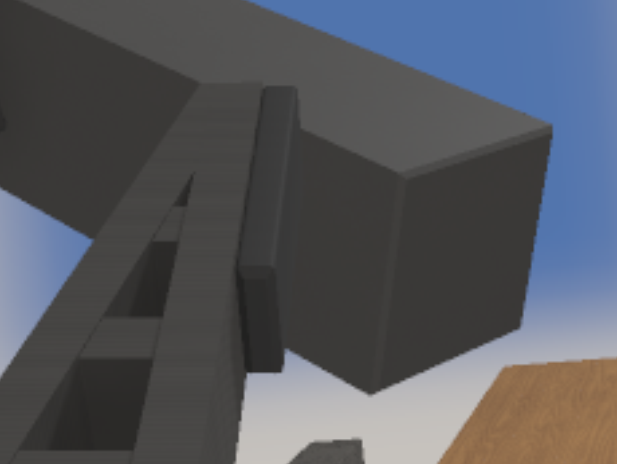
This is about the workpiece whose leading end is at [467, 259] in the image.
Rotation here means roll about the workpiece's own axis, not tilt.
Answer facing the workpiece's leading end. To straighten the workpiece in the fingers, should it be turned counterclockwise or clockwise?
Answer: clockwise
